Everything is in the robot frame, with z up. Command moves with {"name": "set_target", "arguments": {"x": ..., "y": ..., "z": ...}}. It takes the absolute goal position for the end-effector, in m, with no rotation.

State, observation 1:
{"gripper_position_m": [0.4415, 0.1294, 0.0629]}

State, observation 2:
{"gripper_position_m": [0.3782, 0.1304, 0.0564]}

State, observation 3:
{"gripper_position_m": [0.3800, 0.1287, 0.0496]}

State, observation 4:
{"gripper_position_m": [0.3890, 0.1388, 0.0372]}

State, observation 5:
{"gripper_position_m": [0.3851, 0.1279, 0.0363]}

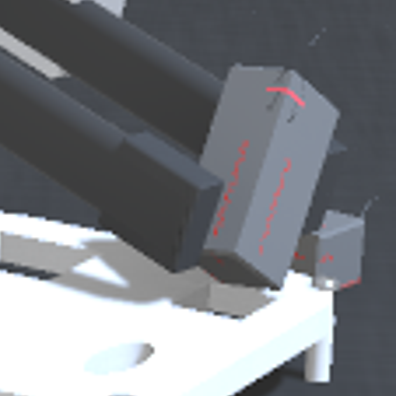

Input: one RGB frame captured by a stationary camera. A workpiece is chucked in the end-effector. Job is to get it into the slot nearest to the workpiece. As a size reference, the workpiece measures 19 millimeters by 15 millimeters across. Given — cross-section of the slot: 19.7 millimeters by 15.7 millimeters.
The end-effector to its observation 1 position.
{"name": "set_target", "arguments": {"x": 0.4415, "y": 0.1294, "z": 0.0629}}
